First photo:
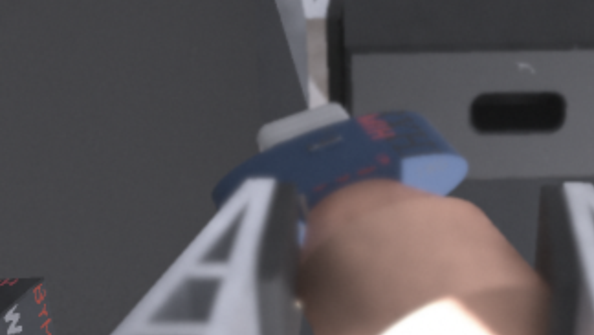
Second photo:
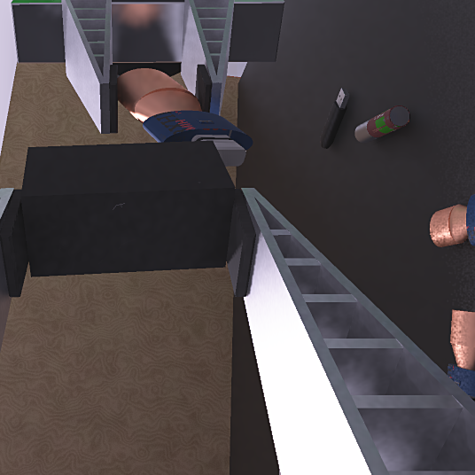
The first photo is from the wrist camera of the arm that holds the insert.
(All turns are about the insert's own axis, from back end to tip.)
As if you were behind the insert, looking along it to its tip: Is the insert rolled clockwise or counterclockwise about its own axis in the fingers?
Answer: Counterclockwise
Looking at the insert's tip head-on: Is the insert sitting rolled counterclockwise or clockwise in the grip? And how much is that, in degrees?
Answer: Clockwise, 11°
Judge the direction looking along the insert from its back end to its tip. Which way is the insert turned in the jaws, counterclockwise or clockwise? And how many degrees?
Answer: Counterclockwise, 11°
